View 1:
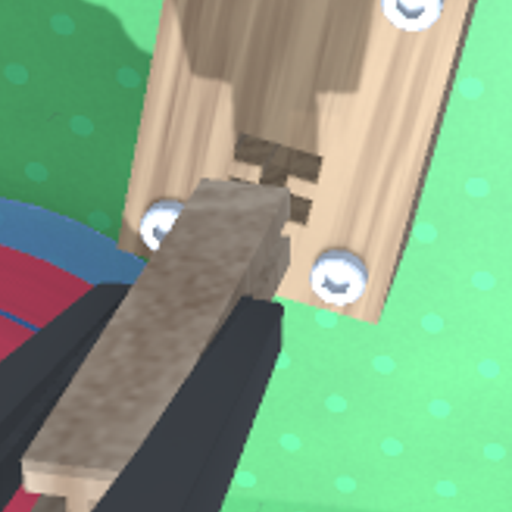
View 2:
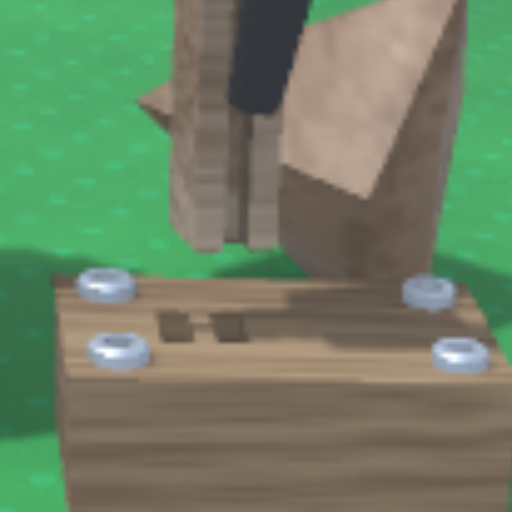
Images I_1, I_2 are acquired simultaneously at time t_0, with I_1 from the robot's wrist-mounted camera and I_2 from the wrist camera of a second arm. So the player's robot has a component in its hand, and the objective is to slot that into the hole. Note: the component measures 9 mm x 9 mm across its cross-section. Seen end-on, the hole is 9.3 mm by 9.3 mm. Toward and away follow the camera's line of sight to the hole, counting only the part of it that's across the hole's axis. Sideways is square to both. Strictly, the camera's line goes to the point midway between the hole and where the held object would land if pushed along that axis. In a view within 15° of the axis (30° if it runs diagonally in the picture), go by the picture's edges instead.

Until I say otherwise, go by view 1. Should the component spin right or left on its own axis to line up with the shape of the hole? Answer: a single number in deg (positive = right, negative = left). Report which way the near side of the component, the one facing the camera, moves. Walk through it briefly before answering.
Across its tip, its midline runs from (210, 212) to (286, 221)
Matched to the hole, that would run from (211, 206) to (285, 228)
So it's rolled about 12° left
Final answer: 12
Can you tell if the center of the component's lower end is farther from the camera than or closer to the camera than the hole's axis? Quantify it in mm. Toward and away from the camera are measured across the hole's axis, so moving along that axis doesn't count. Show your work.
View 1: tip at (248, 217), hole at (272, 180)
View 2: tip at (222, 240), hole at (202, 326)
Let g be the gap along the axis, d the offset away from view 1's camera, and s the offset to the right in view 1
s ≈ -0.3 mm
In view 1 it looks 4.4 mm out along the axis: 0.6 g + 0.8 d = 4.4
In view 2 it looks 9.2 mm out along the axis: 0.93 g + 0.04 d - 0.36 s = 9.2
Solving: g = 9.9 mm, d = -1.9 mm
Final answer: 1.9 mm closer
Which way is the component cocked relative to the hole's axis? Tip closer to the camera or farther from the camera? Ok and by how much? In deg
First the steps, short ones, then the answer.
If it were straight, the component would be seen about 38° from end-on
It's seen about 38° from end-on
Its back end leans 38 - 38 = 0°
Final answer: 0°
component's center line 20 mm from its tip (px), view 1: (179, 338)
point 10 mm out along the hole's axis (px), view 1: (244, 232)
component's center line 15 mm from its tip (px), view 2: (227, 102)
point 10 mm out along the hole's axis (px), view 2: (204, 238)
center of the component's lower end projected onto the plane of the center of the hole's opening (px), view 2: (220, 326)
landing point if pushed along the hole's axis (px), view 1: (276, 166)
